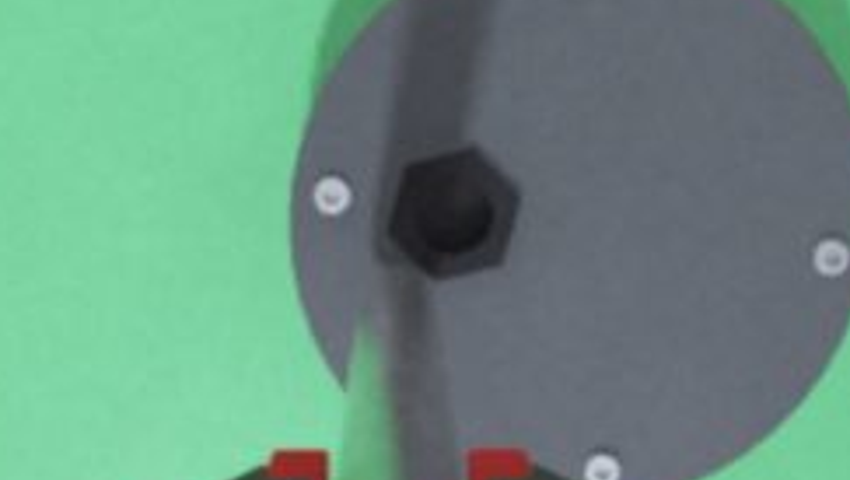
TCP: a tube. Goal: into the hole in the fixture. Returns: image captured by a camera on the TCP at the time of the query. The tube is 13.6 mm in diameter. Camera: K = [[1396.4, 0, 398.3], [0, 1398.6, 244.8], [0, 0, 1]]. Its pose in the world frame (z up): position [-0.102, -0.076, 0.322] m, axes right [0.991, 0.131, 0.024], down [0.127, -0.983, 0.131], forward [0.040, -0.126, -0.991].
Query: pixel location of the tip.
(398, 303)
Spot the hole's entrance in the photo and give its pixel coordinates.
(454, 216)
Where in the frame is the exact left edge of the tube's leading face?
(359, 303)
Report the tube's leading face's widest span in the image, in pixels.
78 px
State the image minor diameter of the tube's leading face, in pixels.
76 px
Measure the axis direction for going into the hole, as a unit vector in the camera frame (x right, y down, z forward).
[-0.02, -0.13, 0.99]
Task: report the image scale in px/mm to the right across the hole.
5.5
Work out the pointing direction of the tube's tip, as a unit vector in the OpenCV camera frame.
[0.00, -0.16, 0.99]
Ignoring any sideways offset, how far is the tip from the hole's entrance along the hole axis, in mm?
Can't tell exactly from nearly end-on: roughly 0 to 15 mm. A look from the side would help.
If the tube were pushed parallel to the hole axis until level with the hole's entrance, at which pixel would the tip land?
(397, 293)
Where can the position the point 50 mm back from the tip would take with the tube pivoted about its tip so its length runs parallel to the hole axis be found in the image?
(407, 365)
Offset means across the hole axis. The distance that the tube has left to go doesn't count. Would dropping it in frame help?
No
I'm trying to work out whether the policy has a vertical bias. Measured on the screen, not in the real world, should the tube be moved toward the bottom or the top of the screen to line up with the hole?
Top
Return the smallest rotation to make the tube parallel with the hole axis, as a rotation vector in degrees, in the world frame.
[-2, 1, 0]
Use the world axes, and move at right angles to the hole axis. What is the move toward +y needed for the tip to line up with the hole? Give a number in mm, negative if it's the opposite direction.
15.3
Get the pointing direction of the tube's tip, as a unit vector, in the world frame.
[0.02, 0.03, -1.00]
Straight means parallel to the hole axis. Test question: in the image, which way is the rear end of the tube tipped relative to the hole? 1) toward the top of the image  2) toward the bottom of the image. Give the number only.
2
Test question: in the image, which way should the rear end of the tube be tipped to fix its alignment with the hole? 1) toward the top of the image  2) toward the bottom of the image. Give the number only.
1
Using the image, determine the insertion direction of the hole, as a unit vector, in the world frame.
[0.00, 0.00, -1.00]
